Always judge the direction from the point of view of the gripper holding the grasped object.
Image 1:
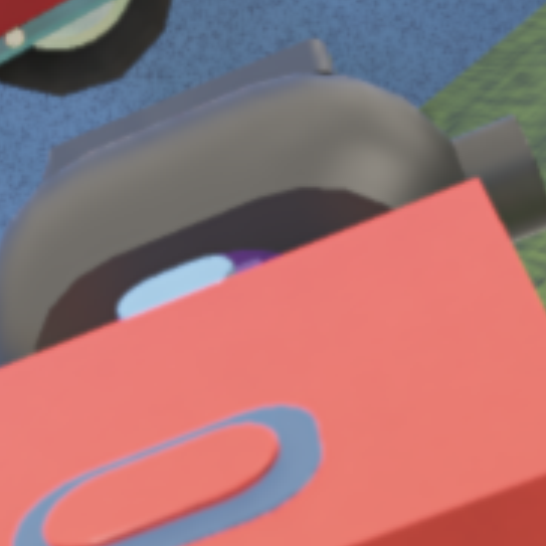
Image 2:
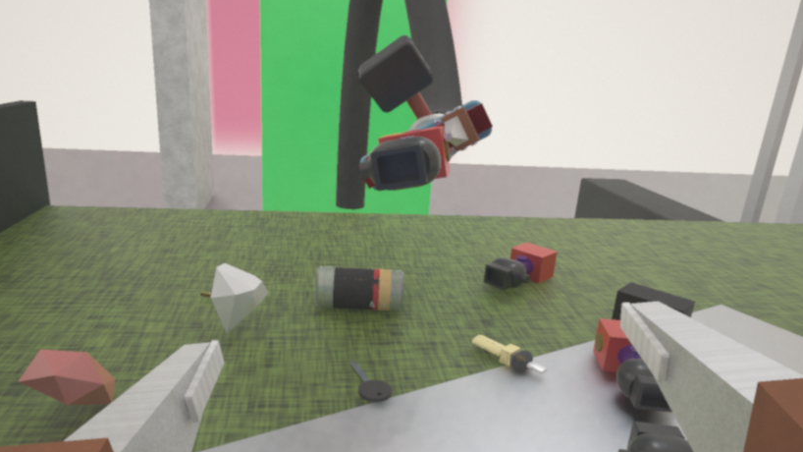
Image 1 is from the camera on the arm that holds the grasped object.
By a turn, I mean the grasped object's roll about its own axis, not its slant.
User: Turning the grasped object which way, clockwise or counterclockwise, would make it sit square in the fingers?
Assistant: Clockwise
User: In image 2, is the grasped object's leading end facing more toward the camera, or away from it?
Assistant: Toward
